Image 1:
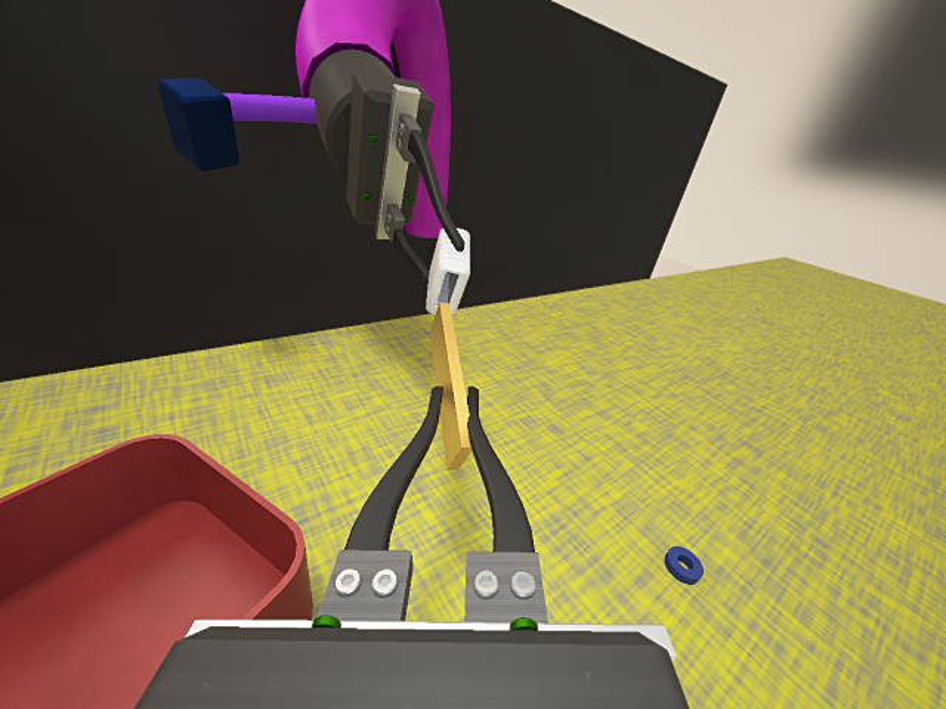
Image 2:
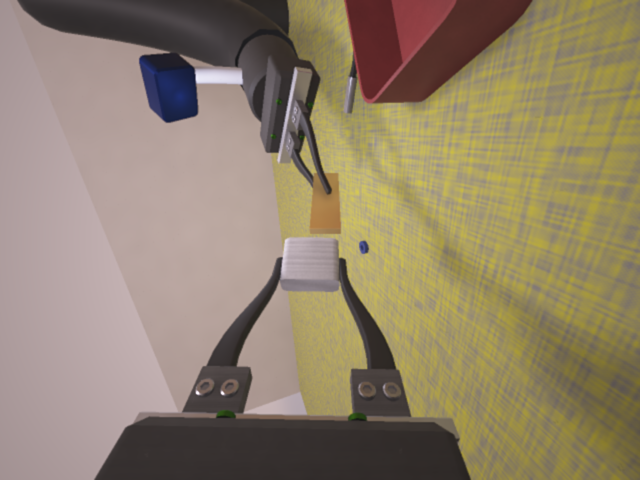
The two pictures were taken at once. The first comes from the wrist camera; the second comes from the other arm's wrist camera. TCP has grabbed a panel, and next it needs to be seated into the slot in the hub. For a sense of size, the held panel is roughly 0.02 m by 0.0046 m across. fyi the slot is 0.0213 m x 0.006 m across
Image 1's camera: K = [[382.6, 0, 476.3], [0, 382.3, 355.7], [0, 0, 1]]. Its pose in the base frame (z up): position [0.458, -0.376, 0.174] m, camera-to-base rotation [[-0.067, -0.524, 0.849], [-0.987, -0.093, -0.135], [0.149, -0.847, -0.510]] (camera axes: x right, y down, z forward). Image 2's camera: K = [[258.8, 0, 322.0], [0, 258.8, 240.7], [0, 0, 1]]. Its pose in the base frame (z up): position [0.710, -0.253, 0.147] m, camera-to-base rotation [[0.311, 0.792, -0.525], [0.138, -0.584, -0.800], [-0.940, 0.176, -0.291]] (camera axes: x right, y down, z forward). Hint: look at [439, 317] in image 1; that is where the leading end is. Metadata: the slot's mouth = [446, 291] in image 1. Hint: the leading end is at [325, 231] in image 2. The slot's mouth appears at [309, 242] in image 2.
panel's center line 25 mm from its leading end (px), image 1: [445, 361]
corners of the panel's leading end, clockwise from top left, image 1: [439, 302], [449, 303], [438, 332], [429, 331]
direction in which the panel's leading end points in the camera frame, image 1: [-0.17, -0.79, 0.59]
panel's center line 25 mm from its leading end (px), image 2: [325, 207]
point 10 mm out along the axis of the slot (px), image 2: [310, 229]
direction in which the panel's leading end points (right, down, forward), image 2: [-0.02, 0.70, -0.71]
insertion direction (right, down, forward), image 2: [-0.02, 0.81, -0.59]
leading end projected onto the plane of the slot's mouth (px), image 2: [325, 241]
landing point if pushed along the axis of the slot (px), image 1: [439, 306]
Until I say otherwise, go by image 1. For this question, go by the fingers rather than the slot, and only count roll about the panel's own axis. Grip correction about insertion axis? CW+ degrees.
-18°
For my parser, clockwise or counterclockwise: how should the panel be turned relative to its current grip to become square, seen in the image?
counterclockwise
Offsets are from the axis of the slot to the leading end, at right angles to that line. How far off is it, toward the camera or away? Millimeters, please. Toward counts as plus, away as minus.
-9 mm
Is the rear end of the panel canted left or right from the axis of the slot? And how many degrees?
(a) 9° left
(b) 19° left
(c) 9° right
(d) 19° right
c
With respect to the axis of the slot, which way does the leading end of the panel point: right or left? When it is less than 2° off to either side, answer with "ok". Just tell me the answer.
left
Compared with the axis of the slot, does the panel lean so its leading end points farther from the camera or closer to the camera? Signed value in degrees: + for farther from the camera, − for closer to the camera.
-2
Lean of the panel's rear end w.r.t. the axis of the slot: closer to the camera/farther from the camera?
farther
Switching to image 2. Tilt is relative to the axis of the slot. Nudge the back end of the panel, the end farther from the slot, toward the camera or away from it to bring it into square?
Toward the camera
